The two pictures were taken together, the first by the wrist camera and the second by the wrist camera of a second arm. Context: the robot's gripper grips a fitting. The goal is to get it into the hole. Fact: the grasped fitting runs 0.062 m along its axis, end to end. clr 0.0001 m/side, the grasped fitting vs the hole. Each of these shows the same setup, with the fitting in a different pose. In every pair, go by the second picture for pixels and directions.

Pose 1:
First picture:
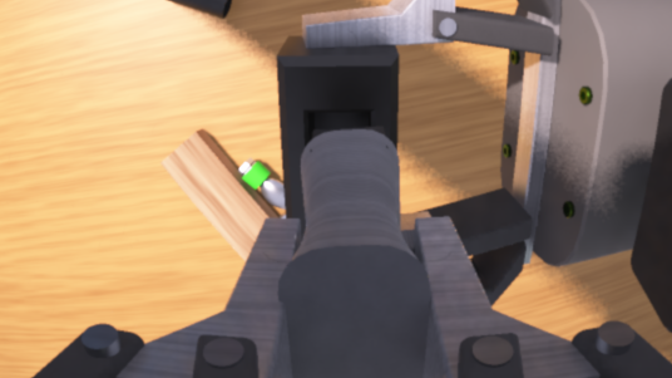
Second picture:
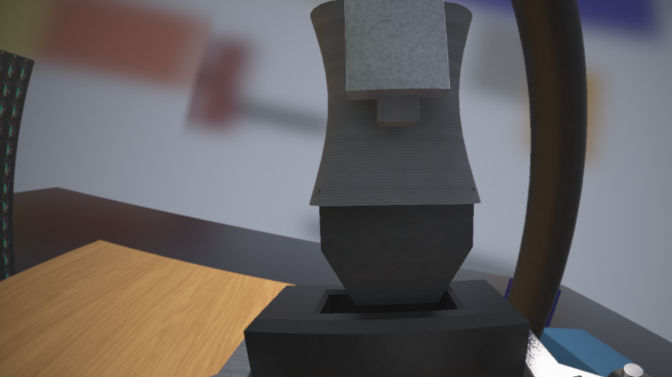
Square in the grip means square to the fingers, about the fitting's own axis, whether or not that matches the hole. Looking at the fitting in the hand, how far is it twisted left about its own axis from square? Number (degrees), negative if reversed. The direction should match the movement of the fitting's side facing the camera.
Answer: -2

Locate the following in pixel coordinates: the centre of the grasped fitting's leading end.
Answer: (395, 297)

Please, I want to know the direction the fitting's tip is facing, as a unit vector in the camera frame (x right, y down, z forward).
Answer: [0.02, 0.99, 0.14]

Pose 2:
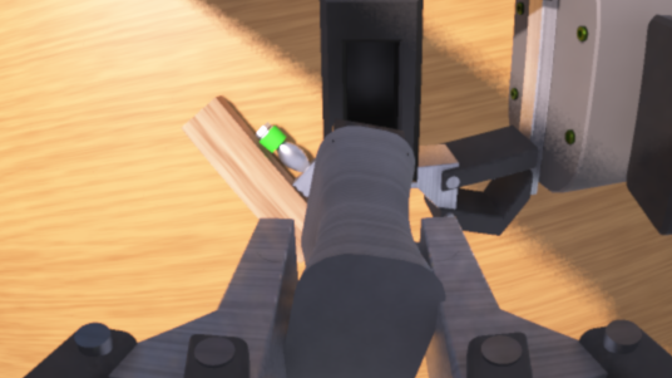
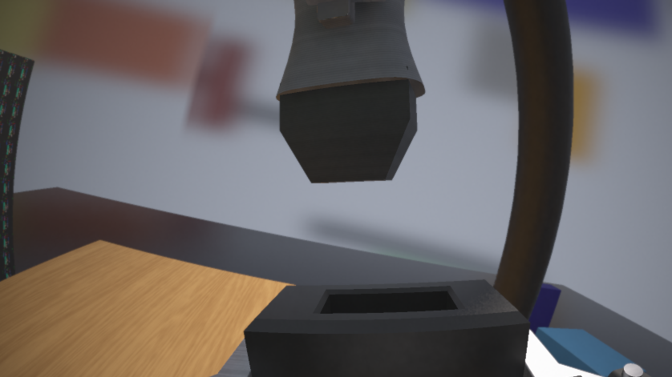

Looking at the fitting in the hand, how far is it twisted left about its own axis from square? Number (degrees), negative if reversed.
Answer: 12

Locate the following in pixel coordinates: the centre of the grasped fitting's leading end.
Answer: (352, 181)

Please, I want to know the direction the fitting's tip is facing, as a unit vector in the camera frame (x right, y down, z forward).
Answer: [0.03, 0.99, 0.13]
